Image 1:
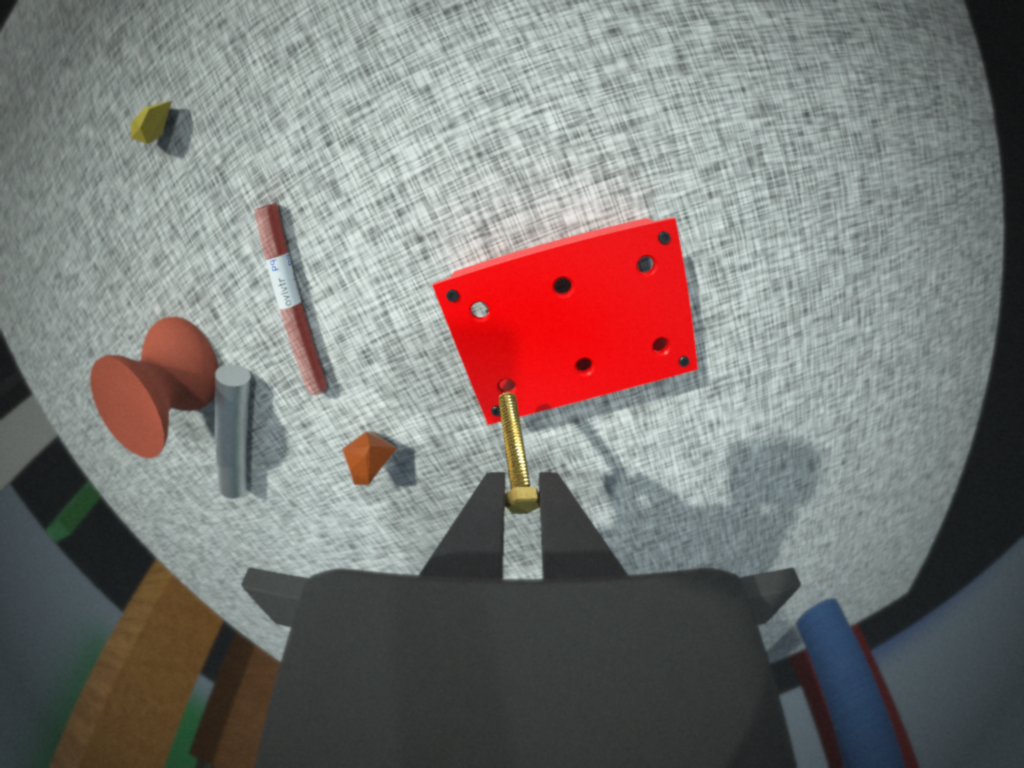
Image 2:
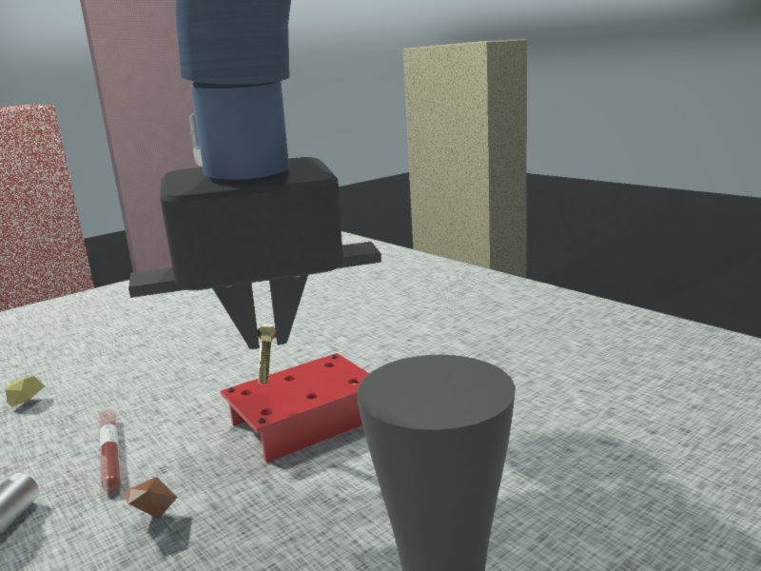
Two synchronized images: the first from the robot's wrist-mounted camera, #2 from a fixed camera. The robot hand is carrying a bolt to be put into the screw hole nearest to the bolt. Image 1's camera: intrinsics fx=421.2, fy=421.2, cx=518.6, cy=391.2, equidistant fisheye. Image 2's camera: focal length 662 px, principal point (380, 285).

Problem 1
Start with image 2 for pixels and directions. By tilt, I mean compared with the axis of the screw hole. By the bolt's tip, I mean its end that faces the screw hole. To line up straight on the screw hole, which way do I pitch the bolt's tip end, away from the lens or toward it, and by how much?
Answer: Toward the lens, 20°
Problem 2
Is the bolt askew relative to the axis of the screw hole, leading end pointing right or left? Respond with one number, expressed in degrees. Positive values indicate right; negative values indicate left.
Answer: -8
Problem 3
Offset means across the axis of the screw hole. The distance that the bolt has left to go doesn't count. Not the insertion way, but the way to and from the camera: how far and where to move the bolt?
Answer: 5.6 mm closer to the camera
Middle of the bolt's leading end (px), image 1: (507, 397)
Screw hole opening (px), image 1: (507, 387)
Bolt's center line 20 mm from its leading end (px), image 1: (514, 448)
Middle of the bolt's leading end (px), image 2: (263, 381)
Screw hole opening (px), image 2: (267, 411)
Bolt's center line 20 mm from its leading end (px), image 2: (265, 356)
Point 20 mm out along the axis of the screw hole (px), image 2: (262, 381)
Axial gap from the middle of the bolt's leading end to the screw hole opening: 17.1 mm
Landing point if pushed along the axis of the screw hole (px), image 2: (266, 407)
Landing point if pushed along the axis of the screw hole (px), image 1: (508, 374)
